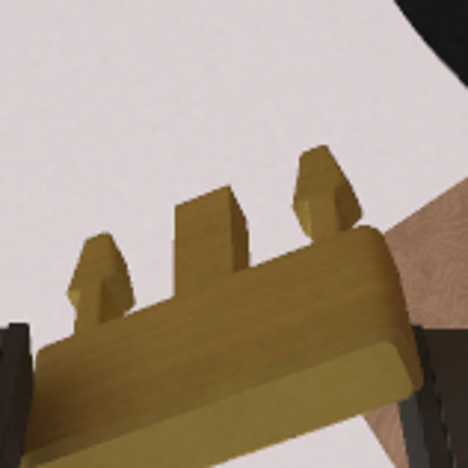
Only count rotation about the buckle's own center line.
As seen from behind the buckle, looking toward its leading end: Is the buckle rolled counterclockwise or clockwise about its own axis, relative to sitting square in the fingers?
counterclockwise
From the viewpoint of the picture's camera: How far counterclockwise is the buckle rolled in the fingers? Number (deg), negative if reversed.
24
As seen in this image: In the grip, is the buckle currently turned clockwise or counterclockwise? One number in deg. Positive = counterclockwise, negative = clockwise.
24
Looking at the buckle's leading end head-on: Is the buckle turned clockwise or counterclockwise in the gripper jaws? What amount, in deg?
clockwise, 24°
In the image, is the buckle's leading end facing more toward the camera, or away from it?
away
